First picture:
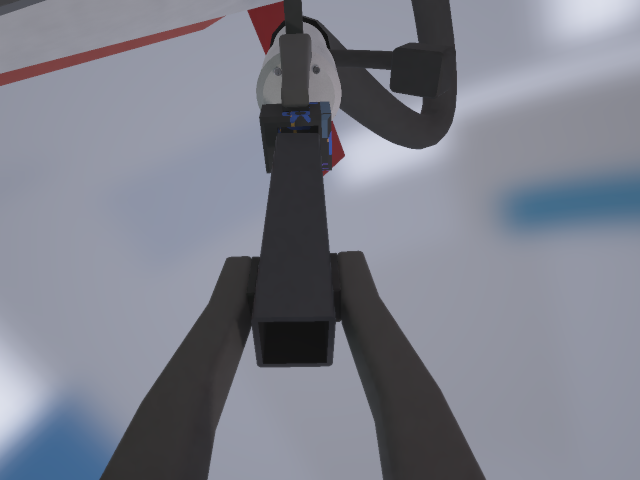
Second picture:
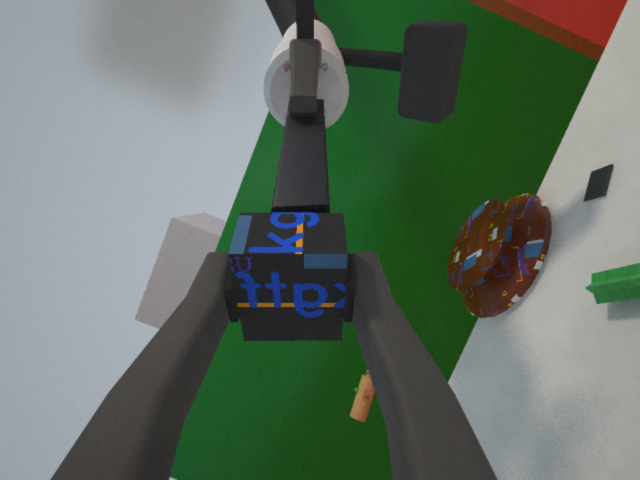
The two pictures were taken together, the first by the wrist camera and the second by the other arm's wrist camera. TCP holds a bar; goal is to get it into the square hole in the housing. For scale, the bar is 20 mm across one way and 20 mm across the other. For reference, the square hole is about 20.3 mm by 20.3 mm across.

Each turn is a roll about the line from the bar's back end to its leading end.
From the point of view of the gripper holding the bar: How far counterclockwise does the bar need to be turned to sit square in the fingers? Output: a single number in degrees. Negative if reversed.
3

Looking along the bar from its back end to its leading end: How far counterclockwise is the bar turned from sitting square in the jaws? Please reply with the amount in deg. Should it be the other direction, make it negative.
-3

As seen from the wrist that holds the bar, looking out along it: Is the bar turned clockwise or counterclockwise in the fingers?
clockwise

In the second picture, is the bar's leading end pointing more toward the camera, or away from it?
toward
